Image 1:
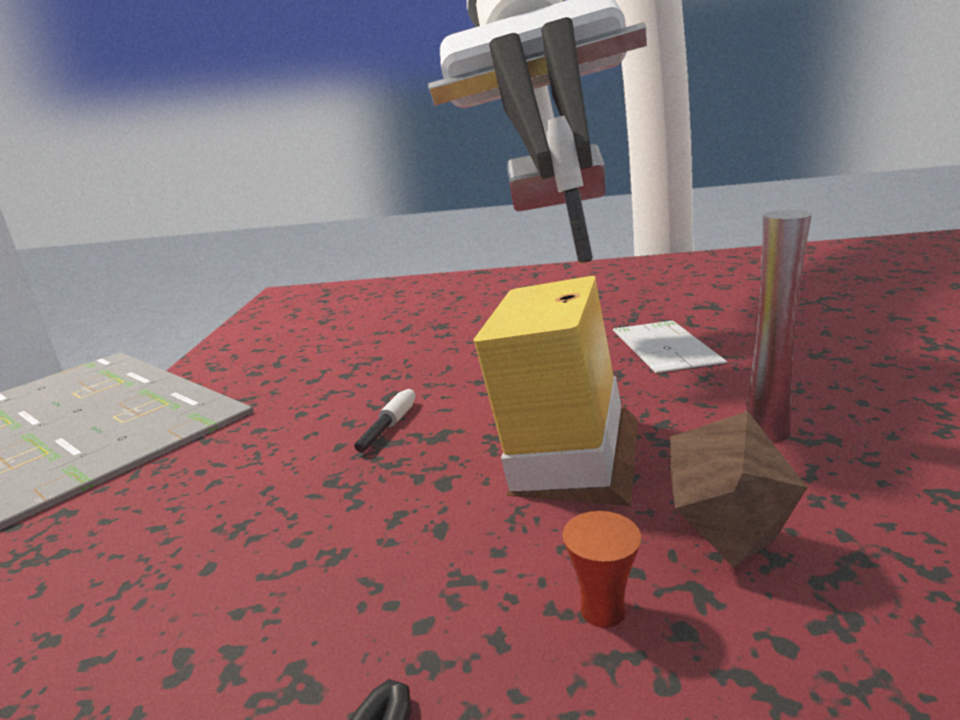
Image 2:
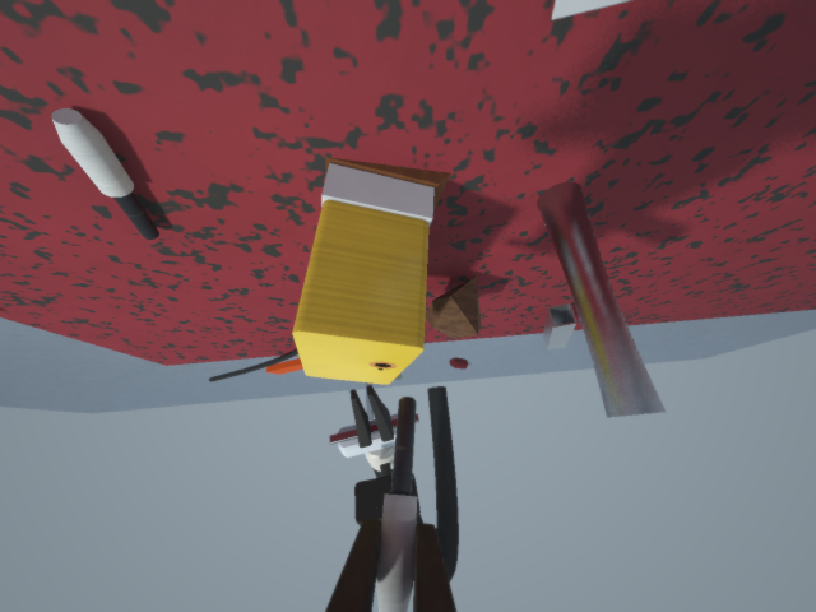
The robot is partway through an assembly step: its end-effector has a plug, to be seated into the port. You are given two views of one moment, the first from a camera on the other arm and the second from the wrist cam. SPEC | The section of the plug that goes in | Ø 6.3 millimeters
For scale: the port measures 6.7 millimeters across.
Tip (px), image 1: (585, 262)
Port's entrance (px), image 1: (567, 297)
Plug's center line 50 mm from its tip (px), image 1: (560, 138)
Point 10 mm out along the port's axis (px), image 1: (562, 274)
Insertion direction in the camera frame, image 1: [0.24, 0.91, 0.34]
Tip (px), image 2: (407, 398)
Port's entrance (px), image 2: (383, 365)
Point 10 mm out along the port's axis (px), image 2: (380, 391)
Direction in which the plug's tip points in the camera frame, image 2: [0.07, -0.84, 0.54]
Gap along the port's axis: 12.2 mm
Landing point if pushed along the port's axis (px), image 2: (409, 365)
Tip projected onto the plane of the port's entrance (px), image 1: (591, 290)

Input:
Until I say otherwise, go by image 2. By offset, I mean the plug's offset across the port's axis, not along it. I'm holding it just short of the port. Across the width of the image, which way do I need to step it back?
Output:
To the left.

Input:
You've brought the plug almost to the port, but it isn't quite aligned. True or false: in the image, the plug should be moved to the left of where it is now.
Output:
True

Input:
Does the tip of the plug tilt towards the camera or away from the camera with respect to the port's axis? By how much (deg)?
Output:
Away, 8°

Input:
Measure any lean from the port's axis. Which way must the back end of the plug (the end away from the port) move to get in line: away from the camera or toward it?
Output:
Away from the camera

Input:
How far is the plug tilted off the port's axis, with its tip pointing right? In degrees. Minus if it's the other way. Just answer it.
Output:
+1
